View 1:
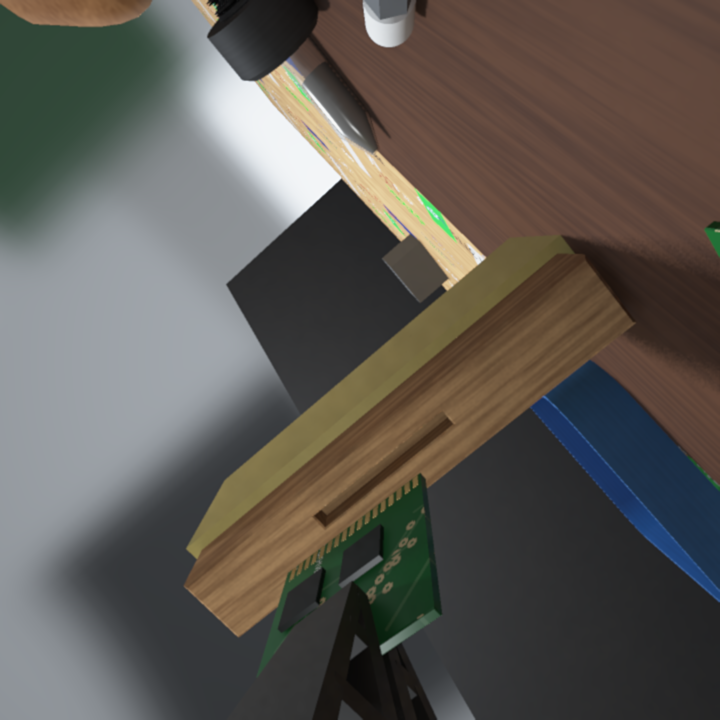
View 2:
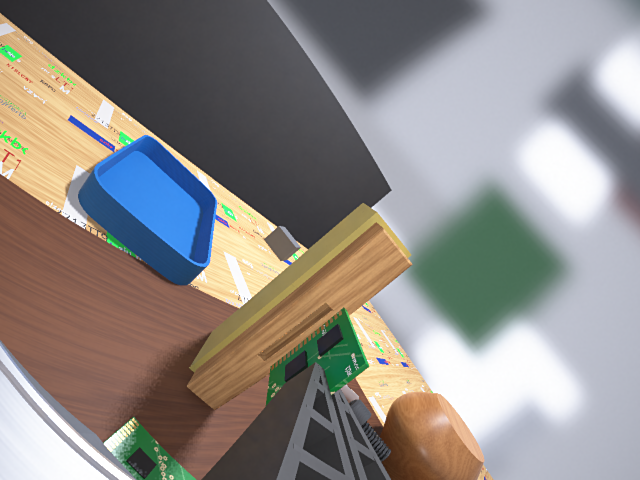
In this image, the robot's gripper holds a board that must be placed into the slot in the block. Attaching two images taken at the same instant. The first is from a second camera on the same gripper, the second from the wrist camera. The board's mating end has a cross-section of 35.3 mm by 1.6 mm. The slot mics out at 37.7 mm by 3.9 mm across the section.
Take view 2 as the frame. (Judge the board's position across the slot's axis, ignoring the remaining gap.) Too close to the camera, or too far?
Too close.
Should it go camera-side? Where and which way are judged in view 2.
No.
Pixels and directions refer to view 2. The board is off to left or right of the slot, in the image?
Right
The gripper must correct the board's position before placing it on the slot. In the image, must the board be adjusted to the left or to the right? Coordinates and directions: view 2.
To the left
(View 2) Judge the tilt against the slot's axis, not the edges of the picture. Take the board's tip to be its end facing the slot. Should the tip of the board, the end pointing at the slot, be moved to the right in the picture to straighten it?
Yes
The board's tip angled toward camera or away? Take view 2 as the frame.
away
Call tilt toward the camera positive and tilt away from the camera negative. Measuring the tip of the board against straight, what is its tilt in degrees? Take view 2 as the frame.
-3°
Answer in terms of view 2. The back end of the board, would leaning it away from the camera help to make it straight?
Yes
